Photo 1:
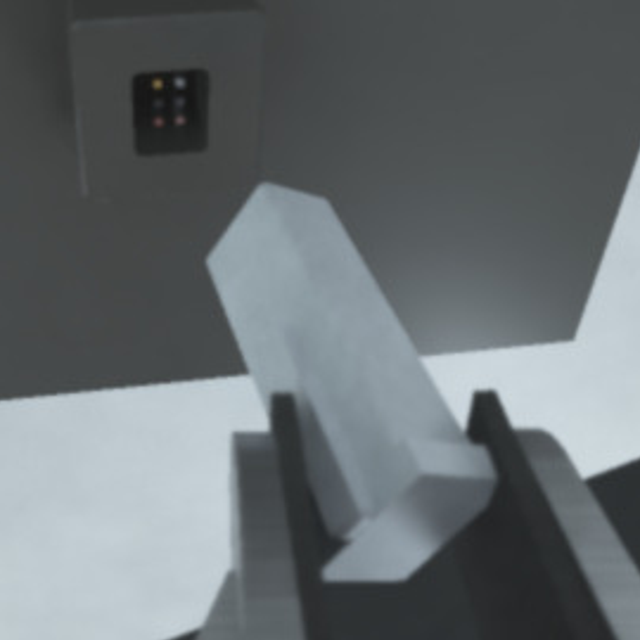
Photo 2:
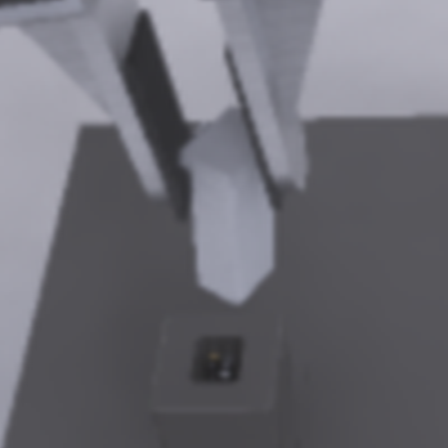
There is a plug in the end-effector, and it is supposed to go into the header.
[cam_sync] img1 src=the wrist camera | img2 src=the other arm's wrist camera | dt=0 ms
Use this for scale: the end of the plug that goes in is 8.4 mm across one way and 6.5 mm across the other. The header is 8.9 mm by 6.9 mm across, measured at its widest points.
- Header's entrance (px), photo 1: [171, 113]
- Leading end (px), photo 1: [265, 229]
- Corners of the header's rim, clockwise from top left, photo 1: [130, 73], [209, 67], [208, 151], [134, 157]
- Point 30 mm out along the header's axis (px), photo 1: [226, 372]
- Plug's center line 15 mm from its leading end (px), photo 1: [346, 396]
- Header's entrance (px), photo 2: [217, 359]
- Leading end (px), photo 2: [236, 275]
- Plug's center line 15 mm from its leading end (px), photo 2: [232, 193]
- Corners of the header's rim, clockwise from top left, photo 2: [196, 337], [245, 336], [239, 381], [189, 382]
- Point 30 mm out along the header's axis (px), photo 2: [177, 190]
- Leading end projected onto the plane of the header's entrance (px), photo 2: [254, 362]
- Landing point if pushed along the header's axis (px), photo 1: [229, 116]
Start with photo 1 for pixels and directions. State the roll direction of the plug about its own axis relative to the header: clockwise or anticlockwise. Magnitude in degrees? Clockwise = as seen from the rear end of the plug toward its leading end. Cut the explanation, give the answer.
29° clockwise
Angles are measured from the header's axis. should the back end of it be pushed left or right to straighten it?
left
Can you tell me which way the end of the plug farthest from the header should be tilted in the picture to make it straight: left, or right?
Left
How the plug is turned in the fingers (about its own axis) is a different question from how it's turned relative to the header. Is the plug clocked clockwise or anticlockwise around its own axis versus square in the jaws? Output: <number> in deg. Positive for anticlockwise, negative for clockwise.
-31
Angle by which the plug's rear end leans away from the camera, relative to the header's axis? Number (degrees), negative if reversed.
+7
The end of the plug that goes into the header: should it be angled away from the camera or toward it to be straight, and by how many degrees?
Away from the camera, 7°
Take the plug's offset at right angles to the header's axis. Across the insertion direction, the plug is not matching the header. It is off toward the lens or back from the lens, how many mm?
Back from the lens, 1.9 mm.
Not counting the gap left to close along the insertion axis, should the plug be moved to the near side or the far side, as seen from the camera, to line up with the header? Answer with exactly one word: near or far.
near
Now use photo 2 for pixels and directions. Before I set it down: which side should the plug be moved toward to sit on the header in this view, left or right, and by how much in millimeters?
Left, 4.9 millimeters
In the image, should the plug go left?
Yes
